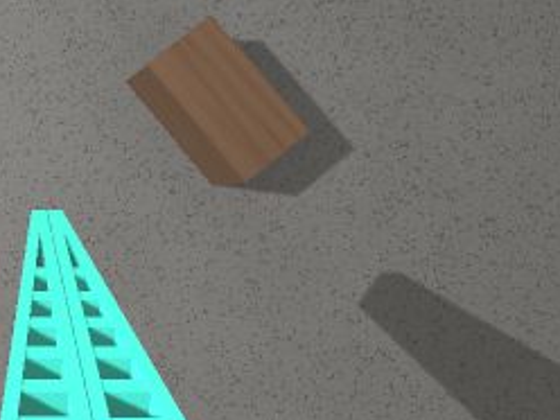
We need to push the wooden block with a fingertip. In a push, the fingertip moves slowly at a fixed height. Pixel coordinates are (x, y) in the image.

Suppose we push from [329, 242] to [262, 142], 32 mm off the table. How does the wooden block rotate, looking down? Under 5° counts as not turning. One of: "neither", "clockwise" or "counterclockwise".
neither
